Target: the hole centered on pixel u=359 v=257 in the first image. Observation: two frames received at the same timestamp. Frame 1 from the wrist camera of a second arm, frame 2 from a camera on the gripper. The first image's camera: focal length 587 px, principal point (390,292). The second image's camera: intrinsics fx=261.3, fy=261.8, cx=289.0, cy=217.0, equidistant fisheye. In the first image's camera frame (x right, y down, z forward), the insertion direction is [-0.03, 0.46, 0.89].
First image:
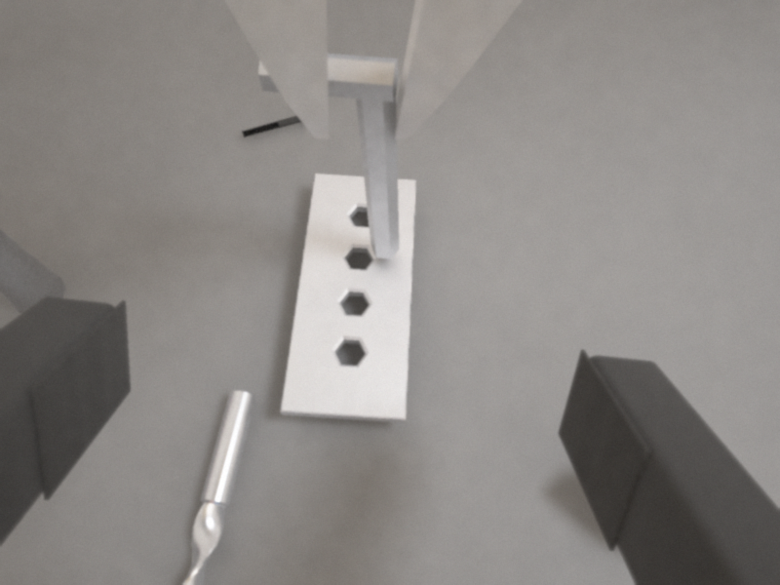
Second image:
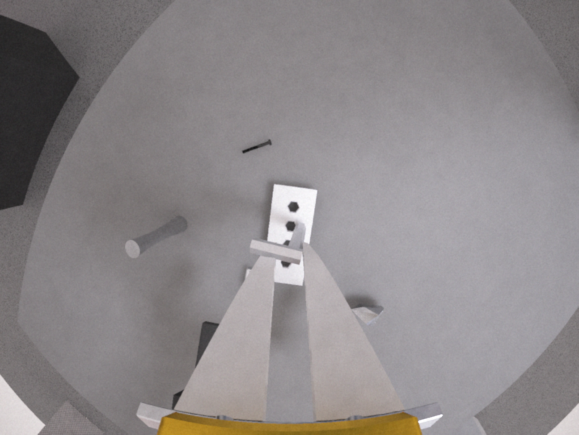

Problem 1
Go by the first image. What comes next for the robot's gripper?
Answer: Swing the held item's rear end 3 deg to the right, pivoting on its tip. Roll it 5 deg anticlockwise, as seen from its rear end. Shift the held item 9 mm to the left and 1 mm toward the viewer. Then slide it straight in.
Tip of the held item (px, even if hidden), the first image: (385,248)
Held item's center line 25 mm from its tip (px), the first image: (382,204)
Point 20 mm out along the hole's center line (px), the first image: (358,223)
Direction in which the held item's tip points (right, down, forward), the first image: [0.03, 0.46, 0.89]
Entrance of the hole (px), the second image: (290,226)
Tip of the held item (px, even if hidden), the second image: (300,227)
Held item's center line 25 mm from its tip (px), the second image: (298,234)
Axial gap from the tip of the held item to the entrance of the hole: 4 mm
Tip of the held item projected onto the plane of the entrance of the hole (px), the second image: (300,226)
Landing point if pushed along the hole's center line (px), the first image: (384,254)
